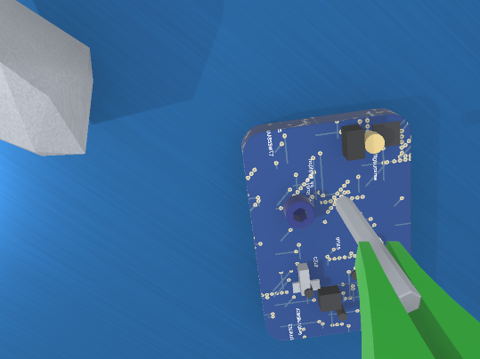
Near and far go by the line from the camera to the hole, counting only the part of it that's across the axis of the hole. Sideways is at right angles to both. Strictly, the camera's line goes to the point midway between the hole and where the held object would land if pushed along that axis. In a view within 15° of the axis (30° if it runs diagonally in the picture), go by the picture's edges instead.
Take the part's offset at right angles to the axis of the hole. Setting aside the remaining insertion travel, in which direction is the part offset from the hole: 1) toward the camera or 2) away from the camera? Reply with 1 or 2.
1

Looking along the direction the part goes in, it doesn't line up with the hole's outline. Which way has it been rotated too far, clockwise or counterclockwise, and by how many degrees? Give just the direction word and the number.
clockwise 8

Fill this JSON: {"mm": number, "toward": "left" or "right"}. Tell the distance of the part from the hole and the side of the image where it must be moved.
{"mm": 13.2, "toward": "left"}
